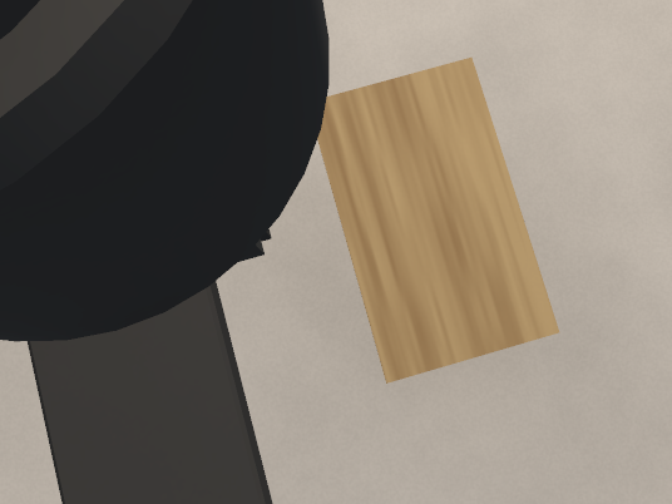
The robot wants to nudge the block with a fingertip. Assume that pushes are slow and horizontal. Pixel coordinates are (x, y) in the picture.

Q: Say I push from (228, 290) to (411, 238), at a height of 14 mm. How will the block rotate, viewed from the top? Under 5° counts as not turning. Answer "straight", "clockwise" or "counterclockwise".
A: straight
